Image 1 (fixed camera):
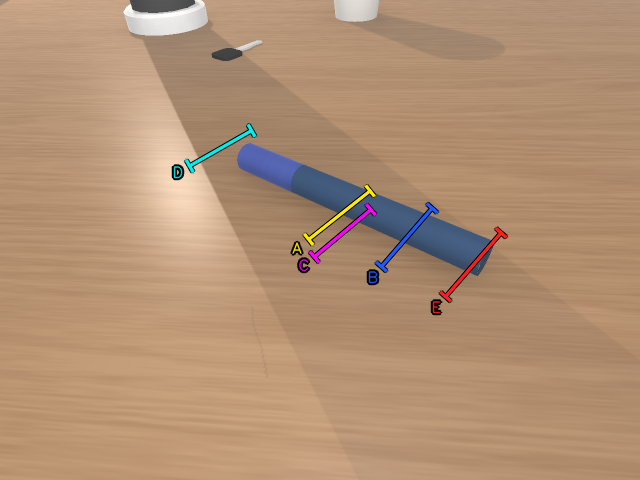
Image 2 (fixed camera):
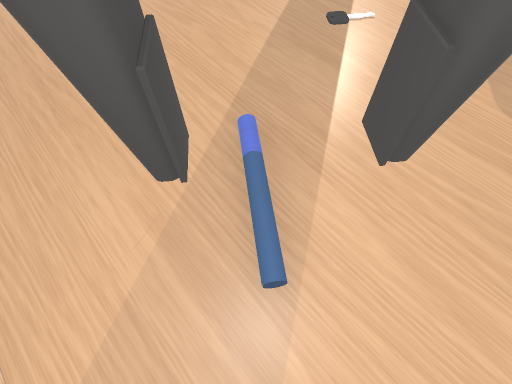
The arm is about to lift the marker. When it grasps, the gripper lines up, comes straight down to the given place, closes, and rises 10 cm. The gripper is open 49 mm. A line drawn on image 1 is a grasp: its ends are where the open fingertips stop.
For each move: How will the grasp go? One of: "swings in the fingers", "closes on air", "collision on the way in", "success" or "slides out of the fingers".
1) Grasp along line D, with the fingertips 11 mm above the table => closes on air
